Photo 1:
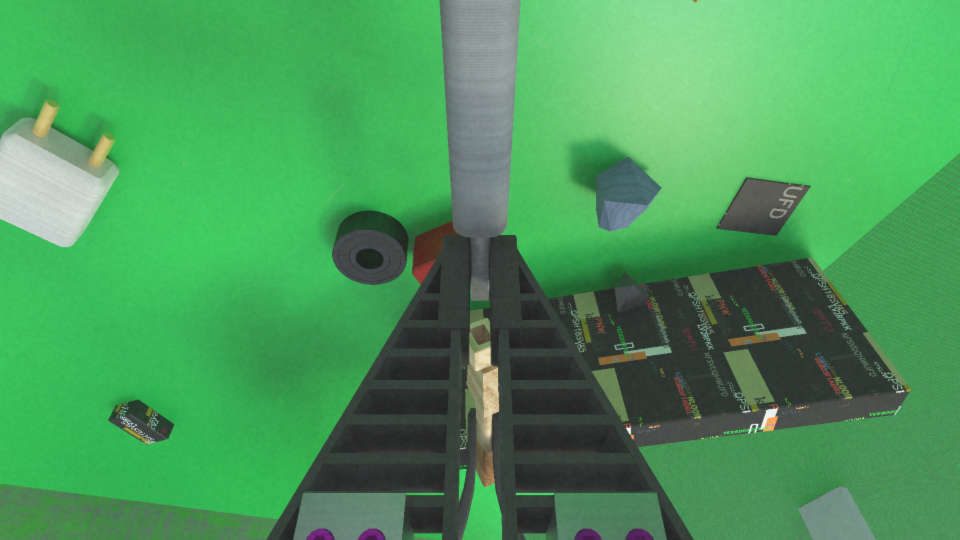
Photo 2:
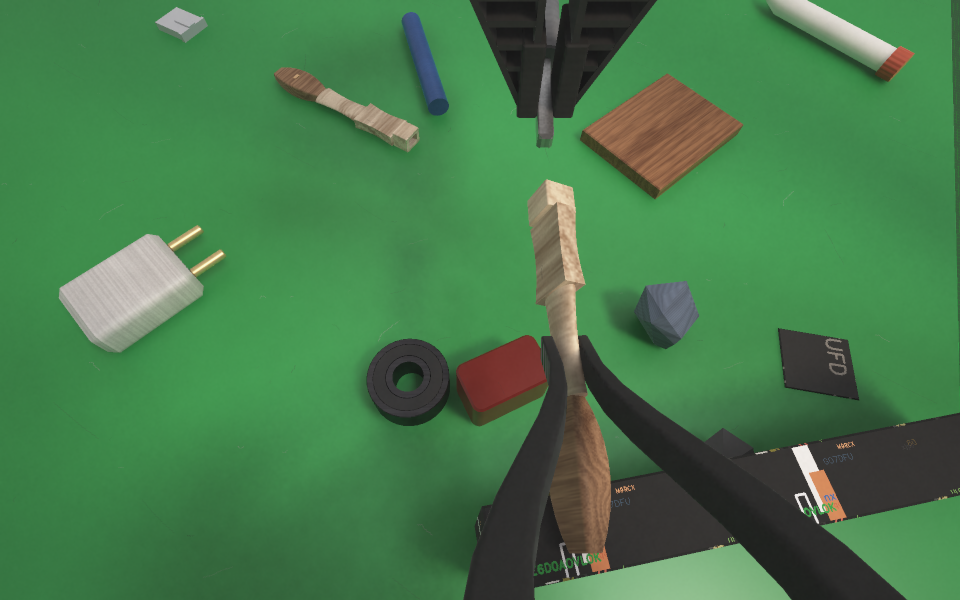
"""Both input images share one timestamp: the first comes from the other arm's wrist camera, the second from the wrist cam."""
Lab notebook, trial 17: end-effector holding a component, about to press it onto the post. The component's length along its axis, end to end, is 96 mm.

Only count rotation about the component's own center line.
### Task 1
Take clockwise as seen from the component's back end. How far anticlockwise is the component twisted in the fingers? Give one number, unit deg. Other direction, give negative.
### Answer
-25
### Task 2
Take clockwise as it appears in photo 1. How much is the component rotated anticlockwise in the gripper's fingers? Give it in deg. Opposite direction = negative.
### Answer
+25
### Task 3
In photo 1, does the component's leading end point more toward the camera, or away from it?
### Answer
toward
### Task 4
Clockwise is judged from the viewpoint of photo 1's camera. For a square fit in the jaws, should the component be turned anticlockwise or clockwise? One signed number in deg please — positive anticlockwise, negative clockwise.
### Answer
-25
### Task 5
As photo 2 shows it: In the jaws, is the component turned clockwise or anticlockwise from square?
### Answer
clockwise
